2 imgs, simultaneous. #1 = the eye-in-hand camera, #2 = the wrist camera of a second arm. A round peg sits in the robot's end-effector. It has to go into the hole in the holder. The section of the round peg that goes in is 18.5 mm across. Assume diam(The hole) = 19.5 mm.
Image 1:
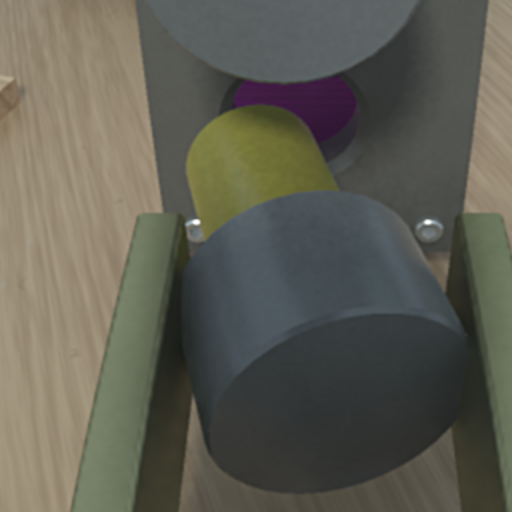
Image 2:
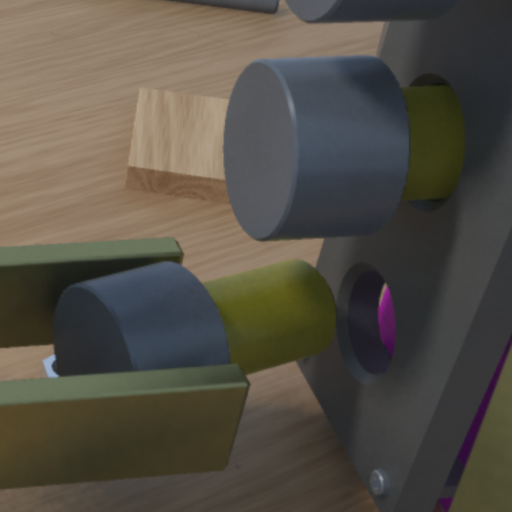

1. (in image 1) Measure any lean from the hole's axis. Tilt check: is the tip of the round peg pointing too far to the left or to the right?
left
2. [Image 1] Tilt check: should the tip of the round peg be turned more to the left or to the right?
right
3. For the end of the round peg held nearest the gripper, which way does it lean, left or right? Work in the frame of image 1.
right
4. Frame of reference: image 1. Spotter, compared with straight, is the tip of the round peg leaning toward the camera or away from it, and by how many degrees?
Away from the camera, 2°
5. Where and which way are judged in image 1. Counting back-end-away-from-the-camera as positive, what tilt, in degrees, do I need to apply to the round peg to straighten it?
2 degrees
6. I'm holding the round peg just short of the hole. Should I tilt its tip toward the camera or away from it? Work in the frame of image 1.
Toward the camera.
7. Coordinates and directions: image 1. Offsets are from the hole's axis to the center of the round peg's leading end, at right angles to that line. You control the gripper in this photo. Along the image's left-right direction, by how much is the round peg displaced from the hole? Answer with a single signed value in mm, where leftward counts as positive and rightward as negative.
+6.2 mm
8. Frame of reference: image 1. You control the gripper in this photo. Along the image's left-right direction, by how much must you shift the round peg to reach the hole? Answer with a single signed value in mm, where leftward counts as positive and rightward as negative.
-6.2 mm
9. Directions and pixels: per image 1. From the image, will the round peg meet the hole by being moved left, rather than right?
No
